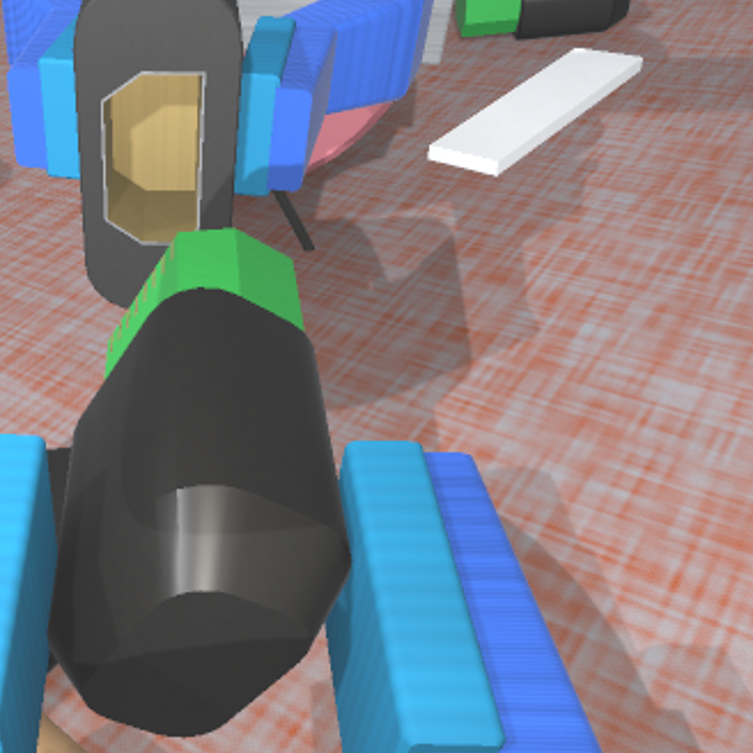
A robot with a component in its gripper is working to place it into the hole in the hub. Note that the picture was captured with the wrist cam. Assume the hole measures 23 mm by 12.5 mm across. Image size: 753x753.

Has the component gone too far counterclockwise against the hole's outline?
No
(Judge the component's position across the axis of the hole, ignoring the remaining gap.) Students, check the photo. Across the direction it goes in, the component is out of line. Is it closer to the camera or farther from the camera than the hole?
Farther
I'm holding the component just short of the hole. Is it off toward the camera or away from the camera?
It's off away from the camera.
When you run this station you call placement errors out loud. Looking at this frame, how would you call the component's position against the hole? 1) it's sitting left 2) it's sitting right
2
